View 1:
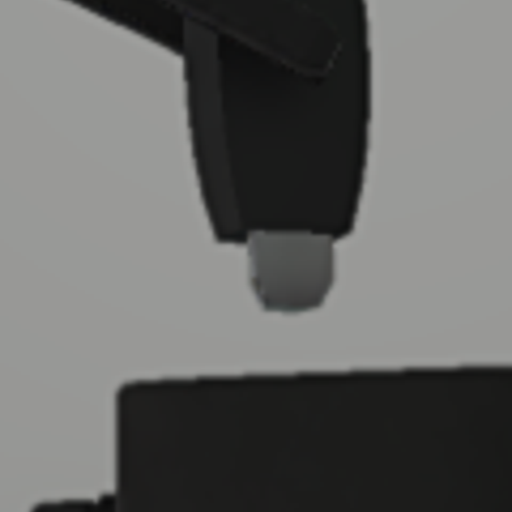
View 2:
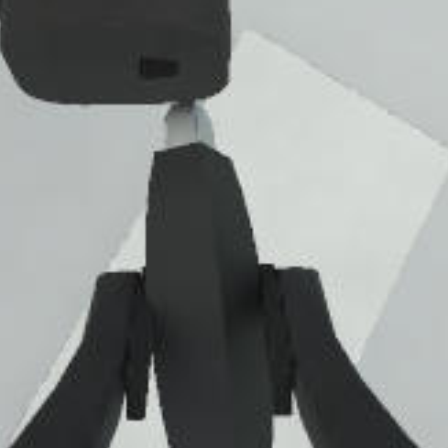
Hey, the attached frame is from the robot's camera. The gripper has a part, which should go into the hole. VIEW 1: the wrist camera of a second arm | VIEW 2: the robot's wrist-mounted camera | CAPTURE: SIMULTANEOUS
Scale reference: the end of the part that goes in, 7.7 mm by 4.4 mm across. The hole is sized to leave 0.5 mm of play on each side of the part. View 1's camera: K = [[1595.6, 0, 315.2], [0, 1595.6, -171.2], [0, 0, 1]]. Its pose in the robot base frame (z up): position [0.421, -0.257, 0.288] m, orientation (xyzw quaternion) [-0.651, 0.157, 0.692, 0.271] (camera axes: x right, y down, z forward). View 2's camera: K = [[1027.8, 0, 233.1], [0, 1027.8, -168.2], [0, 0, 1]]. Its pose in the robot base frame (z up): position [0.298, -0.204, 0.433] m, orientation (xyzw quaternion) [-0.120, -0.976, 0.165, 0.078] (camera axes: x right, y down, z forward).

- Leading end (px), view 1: (287, 309)
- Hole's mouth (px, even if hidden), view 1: (319, 379)
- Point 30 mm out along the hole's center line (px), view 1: (305, 21)
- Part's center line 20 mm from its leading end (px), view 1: (277, 83)
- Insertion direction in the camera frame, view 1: [0.04, 0.93, -0.35]
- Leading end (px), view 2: (188, 107)
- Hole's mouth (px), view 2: (159, 68)
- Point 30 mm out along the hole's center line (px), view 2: (155, 320)
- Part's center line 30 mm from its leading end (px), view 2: (215, 372)
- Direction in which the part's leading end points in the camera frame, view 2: [-0.12, -0.84, 0.53]
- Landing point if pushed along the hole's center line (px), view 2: (188, 62)
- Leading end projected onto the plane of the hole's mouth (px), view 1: (289, 382)
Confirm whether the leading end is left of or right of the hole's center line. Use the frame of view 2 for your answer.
Right
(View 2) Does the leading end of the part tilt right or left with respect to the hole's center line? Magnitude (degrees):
Left, 6 deg
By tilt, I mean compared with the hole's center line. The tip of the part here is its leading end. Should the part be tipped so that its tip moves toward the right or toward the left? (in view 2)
Its tip should move toward the right.
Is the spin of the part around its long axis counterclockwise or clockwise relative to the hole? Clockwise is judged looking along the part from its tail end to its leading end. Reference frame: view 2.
Counterclockwise
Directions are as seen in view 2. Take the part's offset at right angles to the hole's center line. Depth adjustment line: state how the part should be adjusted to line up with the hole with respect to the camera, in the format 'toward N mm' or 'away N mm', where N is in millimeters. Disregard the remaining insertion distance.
away 2 mm
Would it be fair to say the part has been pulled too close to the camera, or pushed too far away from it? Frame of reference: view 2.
pulled
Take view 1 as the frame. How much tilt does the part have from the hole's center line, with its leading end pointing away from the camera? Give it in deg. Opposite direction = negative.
-6
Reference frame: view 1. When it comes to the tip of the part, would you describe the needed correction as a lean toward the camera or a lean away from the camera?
Away
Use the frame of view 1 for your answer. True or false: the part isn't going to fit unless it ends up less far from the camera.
True
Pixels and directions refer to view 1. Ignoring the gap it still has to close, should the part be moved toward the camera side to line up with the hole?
Yes
